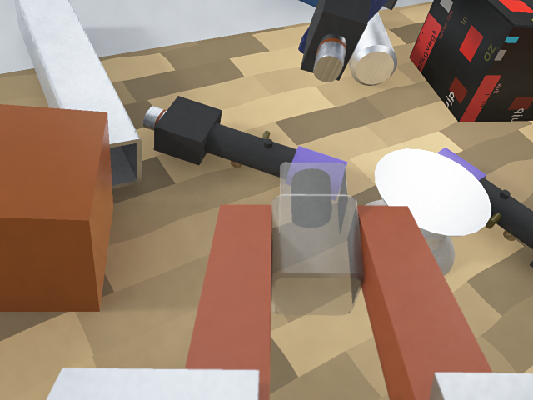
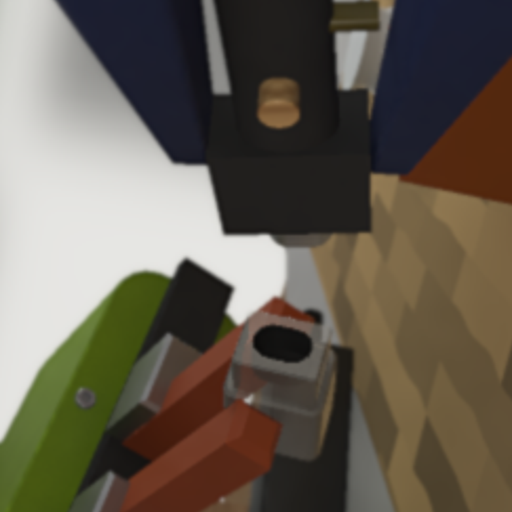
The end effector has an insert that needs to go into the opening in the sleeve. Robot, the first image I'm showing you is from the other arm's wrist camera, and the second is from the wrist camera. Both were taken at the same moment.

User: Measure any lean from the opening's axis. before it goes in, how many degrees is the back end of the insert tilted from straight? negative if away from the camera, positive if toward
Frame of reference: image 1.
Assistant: +3°
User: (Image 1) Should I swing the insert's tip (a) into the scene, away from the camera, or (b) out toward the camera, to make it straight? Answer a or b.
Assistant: b
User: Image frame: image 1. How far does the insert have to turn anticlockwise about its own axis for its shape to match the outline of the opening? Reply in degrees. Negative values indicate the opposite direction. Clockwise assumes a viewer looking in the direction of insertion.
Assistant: -13
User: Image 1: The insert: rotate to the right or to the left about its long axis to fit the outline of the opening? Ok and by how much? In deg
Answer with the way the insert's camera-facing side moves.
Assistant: Left, 13 degrees
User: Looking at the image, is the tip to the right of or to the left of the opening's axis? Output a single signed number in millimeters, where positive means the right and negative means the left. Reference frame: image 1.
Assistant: 5.2
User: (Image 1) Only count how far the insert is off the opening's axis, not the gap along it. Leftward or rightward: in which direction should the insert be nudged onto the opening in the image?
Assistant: Leftward
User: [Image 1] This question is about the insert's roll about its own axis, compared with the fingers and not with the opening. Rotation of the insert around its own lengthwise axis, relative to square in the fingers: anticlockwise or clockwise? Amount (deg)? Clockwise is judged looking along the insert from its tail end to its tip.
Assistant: Anticlockwise, 1 degree
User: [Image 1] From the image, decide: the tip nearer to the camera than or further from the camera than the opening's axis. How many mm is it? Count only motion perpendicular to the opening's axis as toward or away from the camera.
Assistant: Further, 3.7 mm
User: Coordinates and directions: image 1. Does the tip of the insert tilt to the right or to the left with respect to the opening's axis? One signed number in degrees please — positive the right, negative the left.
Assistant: -11
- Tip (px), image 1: (327, 69)
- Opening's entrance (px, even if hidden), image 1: (310, 184)
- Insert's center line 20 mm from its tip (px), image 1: (338, 12)
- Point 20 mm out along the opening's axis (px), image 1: (307, 109)
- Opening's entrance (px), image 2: (282, 343)
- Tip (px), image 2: (301, 230)
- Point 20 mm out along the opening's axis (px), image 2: (286, 268)
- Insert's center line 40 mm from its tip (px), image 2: (277, 36)
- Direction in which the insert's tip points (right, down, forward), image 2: [0.10, 0.60, 0.80]
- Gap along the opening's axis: 35.7 mm
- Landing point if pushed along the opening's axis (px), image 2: (291, 372)
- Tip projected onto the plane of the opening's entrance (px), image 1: (336, 192)
